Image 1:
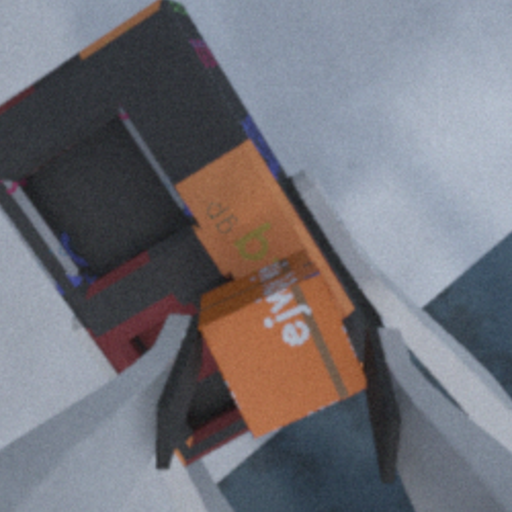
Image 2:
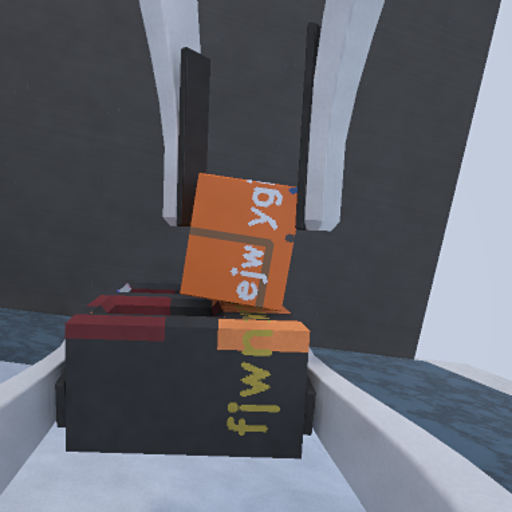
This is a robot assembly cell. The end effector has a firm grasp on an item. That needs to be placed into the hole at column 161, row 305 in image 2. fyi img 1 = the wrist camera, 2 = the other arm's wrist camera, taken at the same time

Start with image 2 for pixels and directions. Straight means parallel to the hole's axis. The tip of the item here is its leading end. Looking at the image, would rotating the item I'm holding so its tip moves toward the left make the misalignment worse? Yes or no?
Yes
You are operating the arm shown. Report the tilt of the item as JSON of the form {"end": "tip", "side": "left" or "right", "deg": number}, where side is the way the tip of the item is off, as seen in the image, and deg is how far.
{"end": "tip", "side": "left", "deg": 7}
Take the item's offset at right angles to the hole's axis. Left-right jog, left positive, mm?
16 mm
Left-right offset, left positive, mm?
-16 mm
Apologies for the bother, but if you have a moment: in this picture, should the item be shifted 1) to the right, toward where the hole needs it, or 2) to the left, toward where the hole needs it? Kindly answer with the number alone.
2
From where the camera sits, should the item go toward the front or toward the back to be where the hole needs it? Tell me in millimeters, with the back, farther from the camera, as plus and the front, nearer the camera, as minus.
-1 mm
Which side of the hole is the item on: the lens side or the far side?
the far side
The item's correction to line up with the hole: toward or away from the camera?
Toward
